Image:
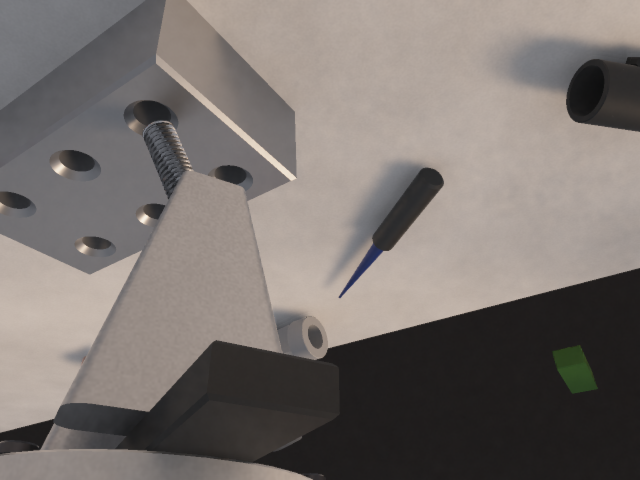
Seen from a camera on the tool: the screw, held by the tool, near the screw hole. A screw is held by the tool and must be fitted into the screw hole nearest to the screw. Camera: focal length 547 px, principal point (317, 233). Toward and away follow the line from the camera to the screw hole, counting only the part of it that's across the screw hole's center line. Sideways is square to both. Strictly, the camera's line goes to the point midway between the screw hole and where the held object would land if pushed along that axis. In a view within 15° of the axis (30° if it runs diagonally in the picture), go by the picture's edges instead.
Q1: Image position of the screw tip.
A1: (158, 130)
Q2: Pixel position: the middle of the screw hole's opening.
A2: (151, 119)
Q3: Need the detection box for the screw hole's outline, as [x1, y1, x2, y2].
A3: [131, 106, 170, 132]
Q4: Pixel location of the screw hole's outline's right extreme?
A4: (170, 123)
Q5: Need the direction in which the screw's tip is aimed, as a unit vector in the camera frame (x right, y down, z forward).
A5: [-0.43, -0.83, 0.37]
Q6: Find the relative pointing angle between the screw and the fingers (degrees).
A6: 27°
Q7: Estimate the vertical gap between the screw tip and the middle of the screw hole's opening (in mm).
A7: 2.7 mm
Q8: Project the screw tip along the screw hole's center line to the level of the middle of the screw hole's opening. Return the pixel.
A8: (159, 122)
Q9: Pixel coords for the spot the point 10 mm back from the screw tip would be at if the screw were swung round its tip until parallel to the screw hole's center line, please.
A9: (153, 162)
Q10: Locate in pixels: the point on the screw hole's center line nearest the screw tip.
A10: (149, 127)
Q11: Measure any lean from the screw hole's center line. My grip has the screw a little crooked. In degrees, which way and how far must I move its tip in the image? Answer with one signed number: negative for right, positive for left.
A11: -25°
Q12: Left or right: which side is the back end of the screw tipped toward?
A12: Right
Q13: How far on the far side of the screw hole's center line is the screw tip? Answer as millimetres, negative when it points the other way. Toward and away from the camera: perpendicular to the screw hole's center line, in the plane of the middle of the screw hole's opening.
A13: 0.3
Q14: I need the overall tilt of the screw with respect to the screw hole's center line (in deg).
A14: 25°
